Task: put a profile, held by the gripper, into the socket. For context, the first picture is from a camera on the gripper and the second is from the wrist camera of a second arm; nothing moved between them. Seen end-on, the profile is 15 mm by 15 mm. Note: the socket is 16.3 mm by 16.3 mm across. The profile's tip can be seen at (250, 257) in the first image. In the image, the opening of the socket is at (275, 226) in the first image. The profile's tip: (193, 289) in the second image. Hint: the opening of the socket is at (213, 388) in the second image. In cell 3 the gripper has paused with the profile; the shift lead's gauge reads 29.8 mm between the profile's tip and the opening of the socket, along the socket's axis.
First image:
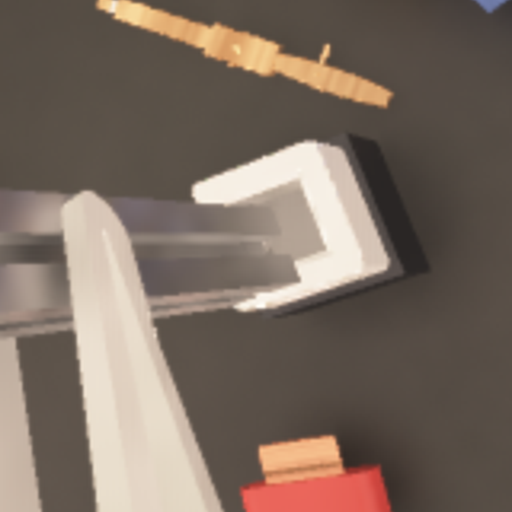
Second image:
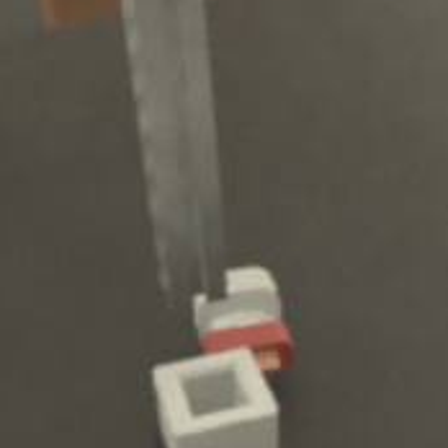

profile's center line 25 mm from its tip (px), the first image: (208, 259)
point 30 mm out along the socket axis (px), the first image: (231, 225)
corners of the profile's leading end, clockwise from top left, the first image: (201, 234), (272, 207), (301, 282), (229, 307)
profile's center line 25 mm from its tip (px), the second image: (184, 207)
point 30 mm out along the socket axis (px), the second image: (204, 302)
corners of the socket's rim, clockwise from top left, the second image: (178, 376), (233, 364), (249, 401), (191, 414)
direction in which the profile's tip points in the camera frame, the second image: [0.10, 0.75, 0.65]
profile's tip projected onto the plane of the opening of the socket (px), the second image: (202, 374)
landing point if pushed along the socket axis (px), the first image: (293, 255)

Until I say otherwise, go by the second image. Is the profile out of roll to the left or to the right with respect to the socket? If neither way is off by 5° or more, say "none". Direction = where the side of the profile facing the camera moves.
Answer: none

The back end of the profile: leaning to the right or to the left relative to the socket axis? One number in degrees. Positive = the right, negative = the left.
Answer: 0

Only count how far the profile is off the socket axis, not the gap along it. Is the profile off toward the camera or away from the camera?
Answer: away from the camera

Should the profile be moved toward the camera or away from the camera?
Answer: toward the camera

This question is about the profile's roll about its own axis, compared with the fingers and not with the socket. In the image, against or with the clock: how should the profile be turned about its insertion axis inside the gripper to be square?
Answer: against the clock

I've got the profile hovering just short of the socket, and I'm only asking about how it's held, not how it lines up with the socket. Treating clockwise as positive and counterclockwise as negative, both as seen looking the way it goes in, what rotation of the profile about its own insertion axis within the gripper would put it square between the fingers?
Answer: -12°

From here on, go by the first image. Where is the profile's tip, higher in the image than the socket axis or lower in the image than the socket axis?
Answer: lower

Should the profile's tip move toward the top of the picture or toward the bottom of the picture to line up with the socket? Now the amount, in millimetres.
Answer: 6.3 mm up
